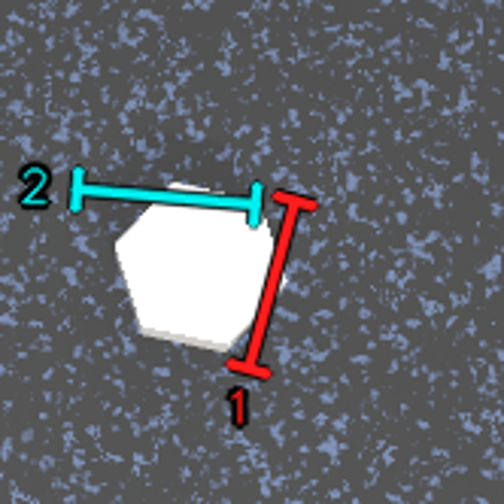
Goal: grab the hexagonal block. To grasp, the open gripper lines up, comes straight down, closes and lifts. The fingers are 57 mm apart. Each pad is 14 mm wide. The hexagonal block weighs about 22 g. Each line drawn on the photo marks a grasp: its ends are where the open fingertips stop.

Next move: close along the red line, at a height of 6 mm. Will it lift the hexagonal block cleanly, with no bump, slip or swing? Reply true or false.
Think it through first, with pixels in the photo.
Open fingertips: (248, 368) and (295, 201)
Way in: clear.
The fingers overlap it by 6 mm from their tips.
They meet a corner or a slope.
That's too steep for friction to hold.
Answer: false
